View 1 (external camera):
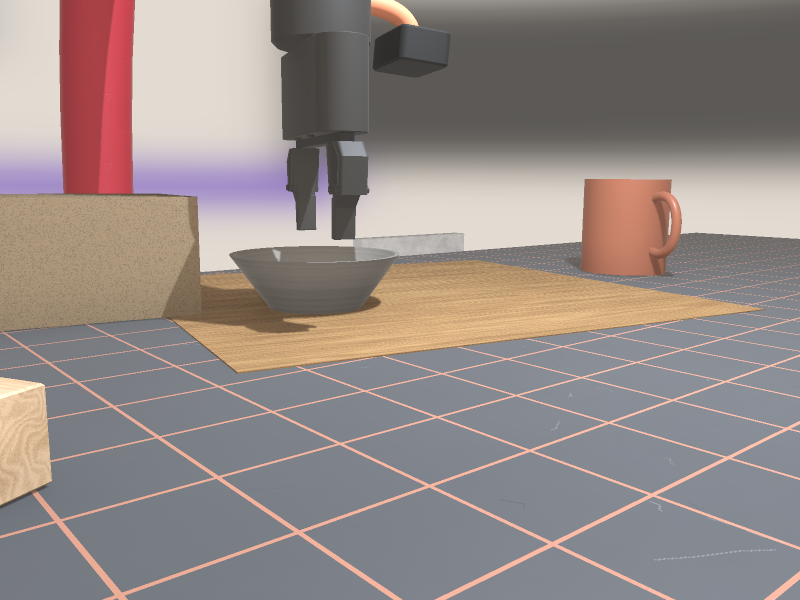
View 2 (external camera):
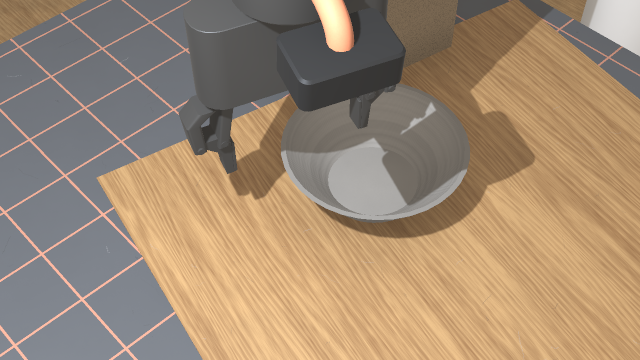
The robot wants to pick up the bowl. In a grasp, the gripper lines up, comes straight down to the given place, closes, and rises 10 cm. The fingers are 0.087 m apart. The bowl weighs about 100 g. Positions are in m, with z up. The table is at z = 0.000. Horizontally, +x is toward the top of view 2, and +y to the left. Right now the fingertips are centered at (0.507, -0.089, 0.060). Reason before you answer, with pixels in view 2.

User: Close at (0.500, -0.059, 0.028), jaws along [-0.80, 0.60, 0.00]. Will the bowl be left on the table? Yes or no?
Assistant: Open fingertips: (210, 222) and (290, 145)
Their height above the table: 0.028 m
Way in: a finger hits the bowl at (285, 127).
Answer: Yes
